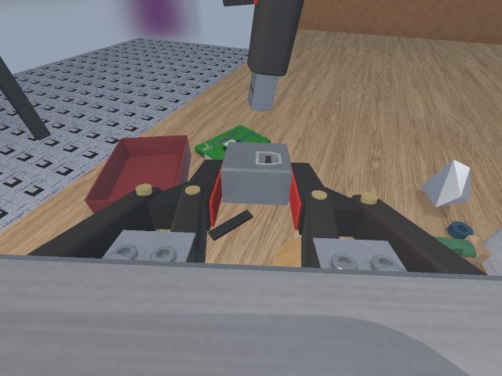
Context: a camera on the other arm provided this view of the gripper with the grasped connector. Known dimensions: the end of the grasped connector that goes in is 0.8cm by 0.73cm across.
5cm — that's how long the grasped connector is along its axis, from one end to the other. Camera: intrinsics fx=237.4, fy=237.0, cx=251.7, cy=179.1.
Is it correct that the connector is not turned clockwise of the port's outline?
Yes
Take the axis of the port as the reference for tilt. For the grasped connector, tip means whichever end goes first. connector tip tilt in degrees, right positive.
-8
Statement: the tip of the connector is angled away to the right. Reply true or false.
false
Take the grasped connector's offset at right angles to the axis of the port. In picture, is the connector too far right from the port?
No
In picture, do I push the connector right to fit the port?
Yes
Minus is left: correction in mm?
4 mm
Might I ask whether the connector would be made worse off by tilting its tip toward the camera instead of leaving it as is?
No
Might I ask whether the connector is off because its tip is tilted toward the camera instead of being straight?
No
